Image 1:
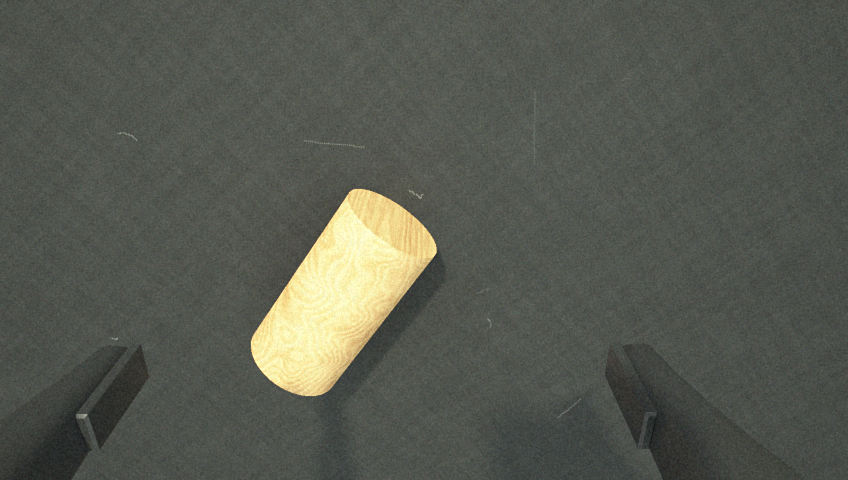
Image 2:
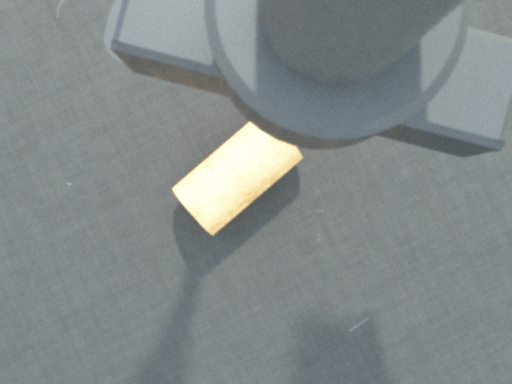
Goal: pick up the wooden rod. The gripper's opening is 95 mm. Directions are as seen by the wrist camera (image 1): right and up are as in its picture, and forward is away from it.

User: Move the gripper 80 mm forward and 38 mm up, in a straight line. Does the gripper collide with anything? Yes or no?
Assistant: No
